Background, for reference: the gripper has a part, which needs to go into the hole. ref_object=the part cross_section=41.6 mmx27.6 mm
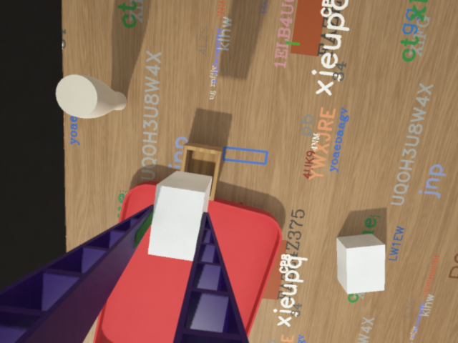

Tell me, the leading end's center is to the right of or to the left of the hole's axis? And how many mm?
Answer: 0 mm

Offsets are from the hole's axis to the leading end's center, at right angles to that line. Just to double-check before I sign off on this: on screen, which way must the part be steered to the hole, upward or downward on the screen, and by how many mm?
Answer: Upward, 7 mm

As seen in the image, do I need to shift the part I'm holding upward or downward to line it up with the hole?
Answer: upward

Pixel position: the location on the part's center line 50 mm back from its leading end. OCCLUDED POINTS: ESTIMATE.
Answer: (178, 220)

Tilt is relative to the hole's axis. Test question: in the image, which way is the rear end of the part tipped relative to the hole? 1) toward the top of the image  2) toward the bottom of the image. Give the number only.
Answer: 1

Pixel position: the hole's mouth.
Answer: (198, 173)

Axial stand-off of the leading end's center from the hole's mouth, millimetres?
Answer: Can't tell exactly when looking along the axis: probably 58 to 87 mm. A look from the side would settle it.

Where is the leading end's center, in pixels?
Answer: (190, 199)

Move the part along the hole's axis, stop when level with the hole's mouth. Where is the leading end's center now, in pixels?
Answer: (199, 179)

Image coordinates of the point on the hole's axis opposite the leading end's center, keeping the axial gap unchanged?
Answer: (190, 191)

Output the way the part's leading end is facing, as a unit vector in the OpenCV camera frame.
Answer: [0.00, -0.15, 0.99]

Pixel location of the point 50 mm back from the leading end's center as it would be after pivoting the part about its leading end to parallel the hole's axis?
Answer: (179, 225)
